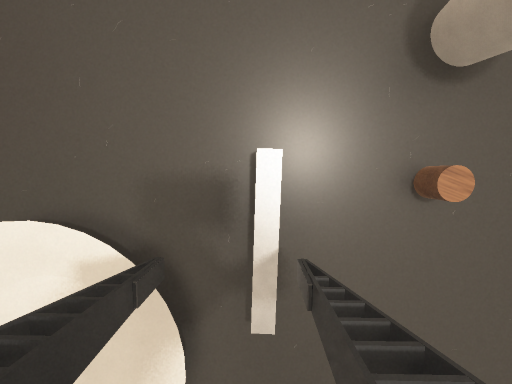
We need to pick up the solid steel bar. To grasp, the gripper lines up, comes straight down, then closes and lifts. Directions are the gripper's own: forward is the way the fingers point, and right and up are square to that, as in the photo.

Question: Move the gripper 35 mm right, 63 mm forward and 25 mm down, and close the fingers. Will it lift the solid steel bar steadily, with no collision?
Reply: Yes.

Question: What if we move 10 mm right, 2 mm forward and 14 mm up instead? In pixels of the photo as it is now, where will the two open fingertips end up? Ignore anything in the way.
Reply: [180, 245] and [312, 247]

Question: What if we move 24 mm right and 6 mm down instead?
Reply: [202, 277] and [334, 279]
